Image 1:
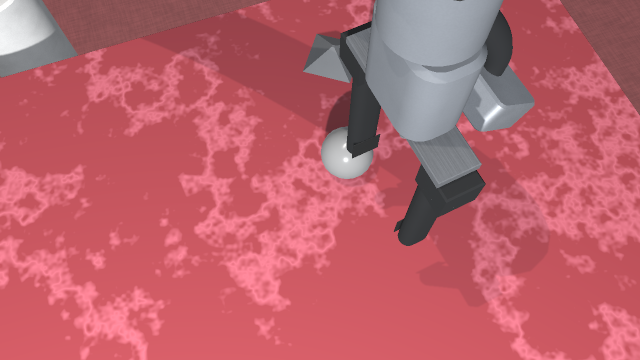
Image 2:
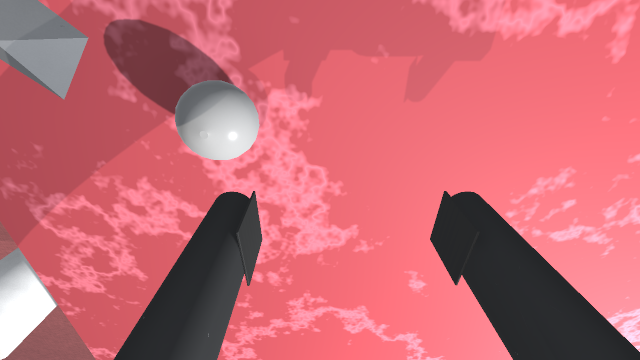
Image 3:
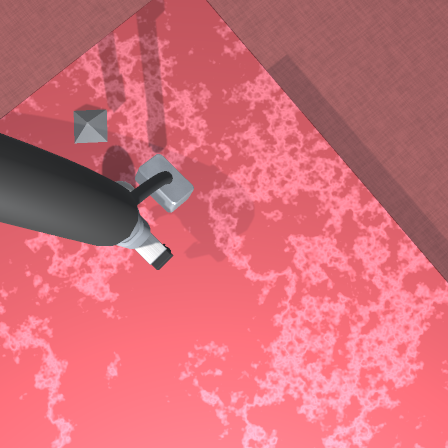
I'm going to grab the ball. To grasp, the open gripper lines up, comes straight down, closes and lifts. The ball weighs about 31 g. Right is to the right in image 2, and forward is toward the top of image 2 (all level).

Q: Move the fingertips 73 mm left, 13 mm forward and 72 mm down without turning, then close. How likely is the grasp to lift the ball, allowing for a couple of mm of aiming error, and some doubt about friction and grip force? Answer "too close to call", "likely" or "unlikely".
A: too close to call

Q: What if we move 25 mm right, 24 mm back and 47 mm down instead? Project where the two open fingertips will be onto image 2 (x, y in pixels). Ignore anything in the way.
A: [326, 196] and [435, 196]

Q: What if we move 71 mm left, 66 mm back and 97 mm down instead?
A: [206, 205] and [281, 205]

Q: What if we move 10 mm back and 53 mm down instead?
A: [281, 171] and [392, 171]

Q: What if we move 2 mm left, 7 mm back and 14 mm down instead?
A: [263, 209] and [413, 209]
